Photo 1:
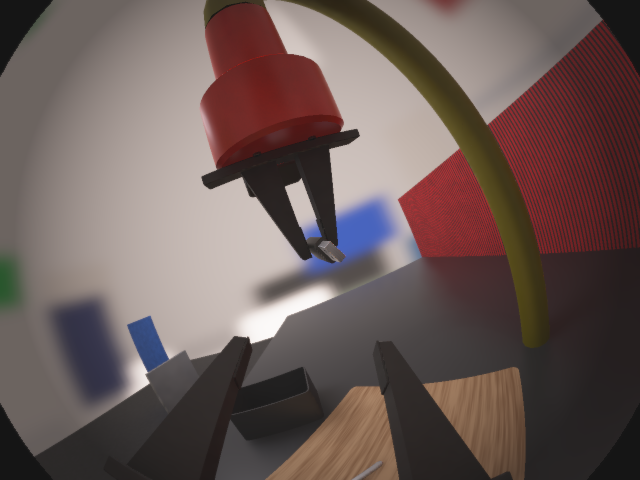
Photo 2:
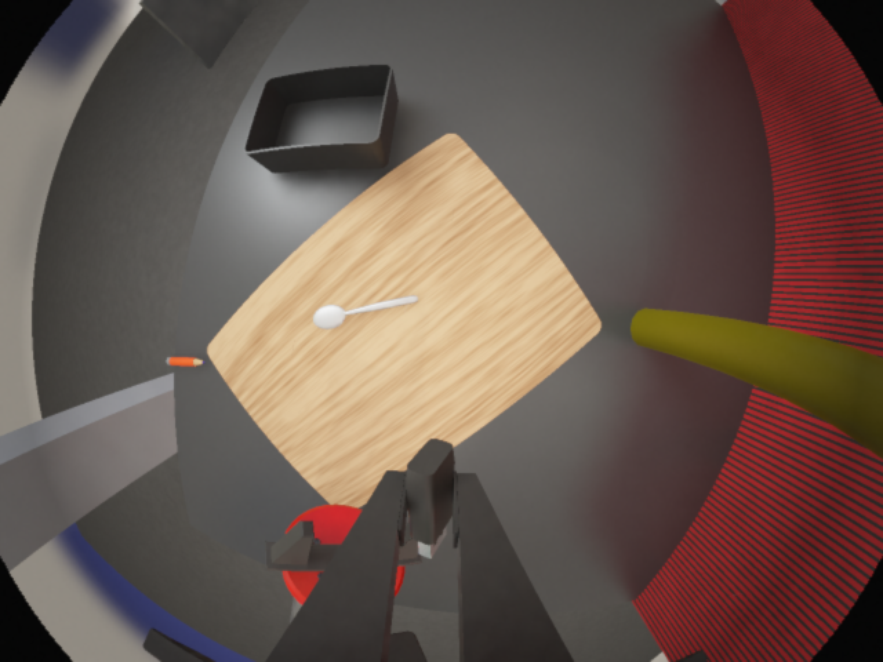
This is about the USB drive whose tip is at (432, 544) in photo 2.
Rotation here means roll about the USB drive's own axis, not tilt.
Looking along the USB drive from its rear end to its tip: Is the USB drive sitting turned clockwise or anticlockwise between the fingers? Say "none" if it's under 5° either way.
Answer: Clockwise
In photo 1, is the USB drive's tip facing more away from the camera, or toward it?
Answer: Toward
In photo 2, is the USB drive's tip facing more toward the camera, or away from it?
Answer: Away
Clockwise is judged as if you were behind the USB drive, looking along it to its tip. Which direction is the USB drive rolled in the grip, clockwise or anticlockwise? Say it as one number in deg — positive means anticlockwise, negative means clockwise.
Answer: -26
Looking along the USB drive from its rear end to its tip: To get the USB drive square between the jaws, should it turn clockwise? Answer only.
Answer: No
